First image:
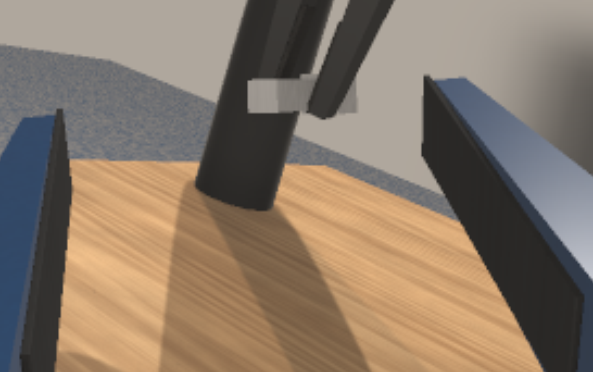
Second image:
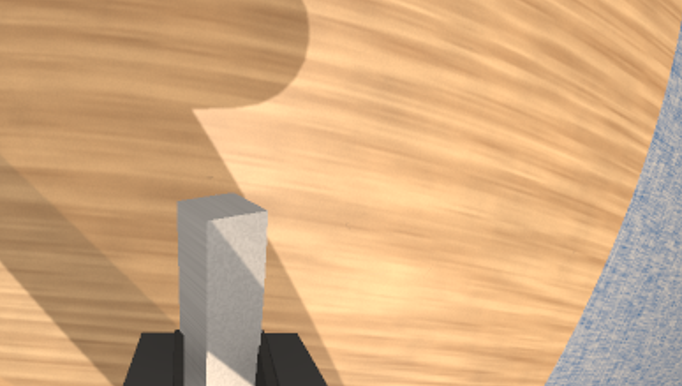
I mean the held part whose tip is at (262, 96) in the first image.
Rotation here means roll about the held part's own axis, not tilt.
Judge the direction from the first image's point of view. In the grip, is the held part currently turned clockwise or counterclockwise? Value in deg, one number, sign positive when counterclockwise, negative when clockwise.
25
